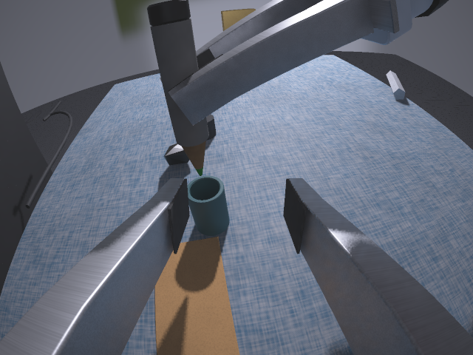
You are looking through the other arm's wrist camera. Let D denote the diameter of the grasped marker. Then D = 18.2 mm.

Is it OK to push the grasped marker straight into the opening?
Yes. It's lined up and straight, so slide it straight in.
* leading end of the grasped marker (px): (200, 175)
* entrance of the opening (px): (204, 188)
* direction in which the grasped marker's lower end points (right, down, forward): [0.08, 0.75, 0.66]
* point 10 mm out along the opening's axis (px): (201, 176)
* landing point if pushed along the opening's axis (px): (204, 188)
